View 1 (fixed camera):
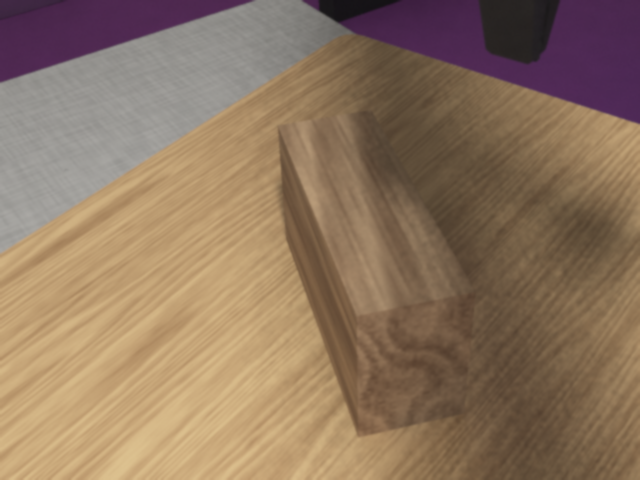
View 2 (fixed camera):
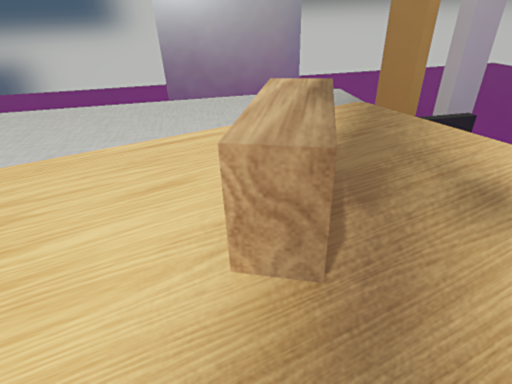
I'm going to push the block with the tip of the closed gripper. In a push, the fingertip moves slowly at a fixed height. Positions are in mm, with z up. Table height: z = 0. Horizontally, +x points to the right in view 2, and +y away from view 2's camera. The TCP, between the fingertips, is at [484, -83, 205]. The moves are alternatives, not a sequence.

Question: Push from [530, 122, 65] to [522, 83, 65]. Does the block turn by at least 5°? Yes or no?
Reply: No

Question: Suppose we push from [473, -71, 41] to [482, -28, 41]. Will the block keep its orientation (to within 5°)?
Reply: Yes.

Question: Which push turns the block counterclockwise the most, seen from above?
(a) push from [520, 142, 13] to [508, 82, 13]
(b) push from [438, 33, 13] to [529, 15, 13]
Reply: (b)
